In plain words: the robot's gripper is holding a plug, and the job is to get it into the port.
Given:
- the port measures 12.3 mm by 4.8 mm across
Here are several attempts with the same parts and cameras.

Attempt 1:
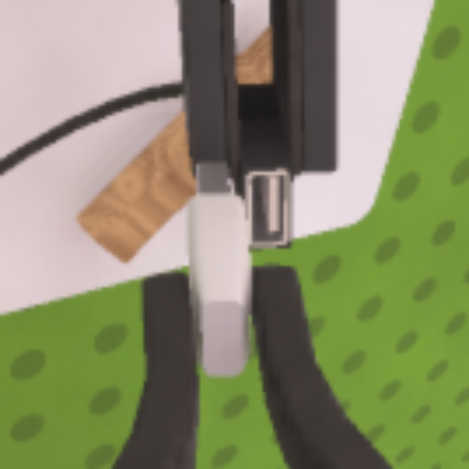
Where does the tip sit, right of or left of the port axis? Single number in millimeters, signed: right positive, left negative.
-7.5
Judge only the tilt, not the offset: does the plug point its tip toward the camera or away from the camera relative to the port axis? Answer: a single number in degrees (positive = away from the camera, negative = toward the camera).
1.6
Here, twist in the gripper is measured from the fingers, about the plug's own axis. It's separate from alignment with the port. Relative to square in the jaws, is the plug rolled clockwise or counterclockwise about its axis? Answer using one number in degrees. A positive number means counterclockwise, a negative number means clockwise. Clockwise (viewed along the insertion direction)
0.0
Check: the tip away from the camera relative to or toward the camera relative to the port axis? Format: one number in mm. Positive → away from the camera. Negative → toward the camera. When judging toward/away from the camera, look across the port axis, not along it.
-4.6
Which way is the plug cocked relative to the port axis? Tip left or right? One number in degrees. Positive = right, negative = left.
1.8
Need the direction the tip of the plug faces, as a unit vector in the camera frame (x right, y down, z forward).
[0.01, -0.70, 0.71]

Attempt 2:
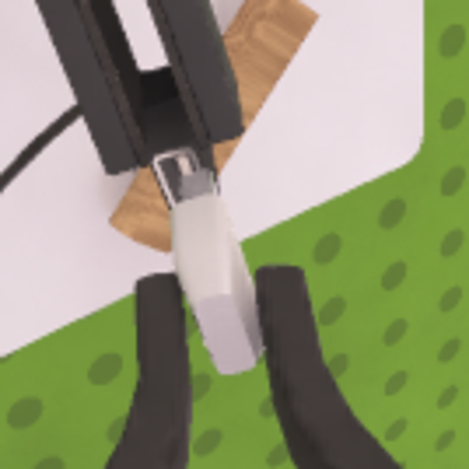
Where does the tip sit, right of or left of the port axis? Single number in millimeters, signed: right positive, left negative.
2.6
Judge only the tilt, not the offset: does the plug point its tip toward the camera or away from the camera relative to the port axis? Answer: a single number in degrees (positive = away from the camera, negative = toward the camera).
5.6
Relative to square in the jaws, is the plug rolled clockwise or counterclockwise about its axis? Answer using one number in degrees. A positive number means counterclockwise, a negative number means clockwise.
14.8
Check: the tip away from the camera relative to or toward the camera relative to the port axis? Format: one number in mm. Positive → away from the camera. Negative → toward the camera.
0.5
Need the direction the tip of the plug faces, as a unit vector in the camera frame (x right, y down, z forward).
[-0.03, -0.65, 0.76]

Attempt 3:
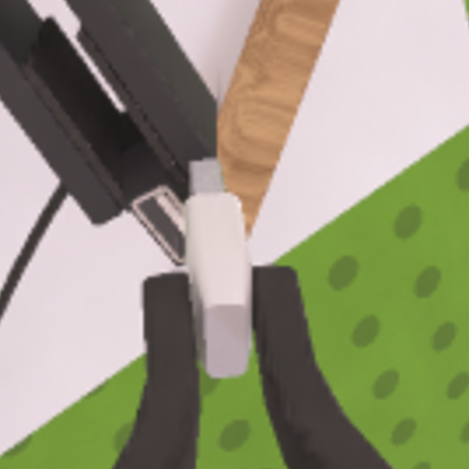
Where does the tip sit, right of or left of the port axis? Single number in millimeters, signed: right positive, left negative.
5.2
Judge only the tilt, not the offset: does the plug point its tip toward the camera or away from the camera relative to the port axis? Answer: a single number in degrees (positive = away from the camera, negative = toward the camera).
0.0
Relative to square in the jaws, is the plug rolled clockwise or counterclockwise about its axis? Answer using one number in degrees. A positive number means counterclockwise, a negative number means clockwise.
0.0
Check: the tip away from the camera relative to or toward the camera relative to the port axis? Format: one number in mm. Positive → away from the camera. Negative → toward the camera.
-5.1
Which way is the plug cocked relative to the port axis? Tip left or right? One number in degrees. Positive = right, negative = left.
0.0
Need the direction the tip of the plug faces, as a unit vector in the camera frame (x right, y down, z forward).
[-0.04, -0.72, 0.69]
